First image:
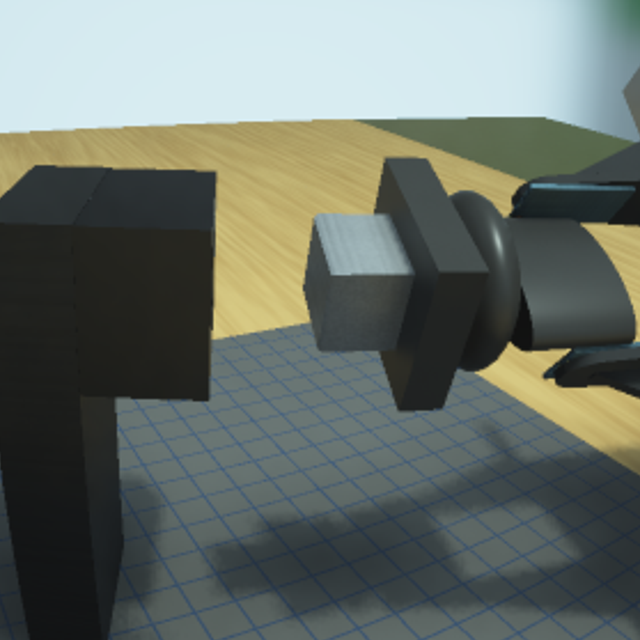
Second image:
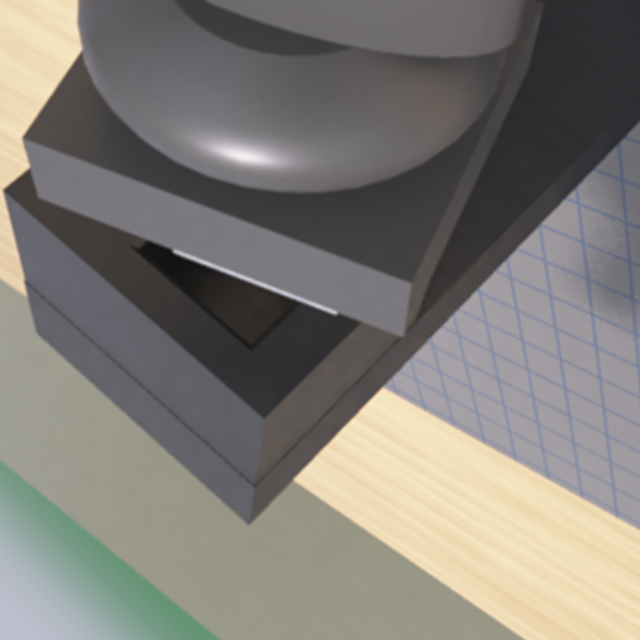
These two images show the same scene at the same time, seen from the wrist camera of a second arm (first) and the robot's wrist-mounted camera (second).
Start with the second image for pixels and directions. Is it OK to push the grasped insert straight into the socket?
No. Swing the grasped insert's tail end 4 deg right and 4 deg toward the camera, pivoting on its tip. Roll it 18 deg clockwise, as seen from its tail end. Move the grasped insert 0.0051 m left and 0.0080 m away from the camera. Then push it straight in.
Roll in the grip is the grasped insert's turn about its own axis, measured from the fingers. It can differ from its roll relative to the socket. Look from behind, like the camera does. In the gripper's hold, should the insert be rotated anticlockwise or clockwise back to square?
It should be rotated anticlockwise by 24 degrees.
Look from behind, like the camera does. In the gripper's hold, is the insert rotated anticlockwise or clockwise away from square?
It's rotated clockwise by 24 degrees.
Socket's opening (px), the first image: (212, 279)
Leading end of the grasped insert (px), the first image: (315, 282)
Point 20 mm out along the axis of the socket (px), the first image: (304, 281)
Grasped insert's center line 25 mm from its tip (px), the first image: (429, 281)
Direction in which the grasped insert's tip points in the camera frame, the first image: [-0.99, -0.01, -0.15]
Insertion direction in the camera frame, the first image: [-1.00, -0.03, -0.05]
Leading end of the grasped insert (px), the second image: (290, 219)
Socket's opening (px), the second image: (246, 243)
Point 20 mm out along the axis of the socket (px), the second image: (253, 163)
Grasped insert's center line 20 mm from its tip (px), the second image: (290, 110)
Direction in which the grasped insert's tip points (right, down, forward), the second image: [0.00, 0.48, 0.88]
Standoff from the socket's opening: 0.0213 m
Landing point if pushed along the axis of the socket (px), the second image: (279, 300)
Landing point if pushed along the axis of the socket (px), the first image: (212, 279)
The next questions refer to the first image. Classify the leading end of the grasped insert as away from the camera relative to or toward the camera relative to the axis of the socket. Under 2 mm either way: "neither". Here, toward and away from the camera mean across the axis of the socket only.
Toward
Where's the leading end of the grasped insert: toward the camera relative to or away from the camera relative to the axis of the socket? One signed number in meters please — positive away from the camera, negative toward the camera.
-0.0095
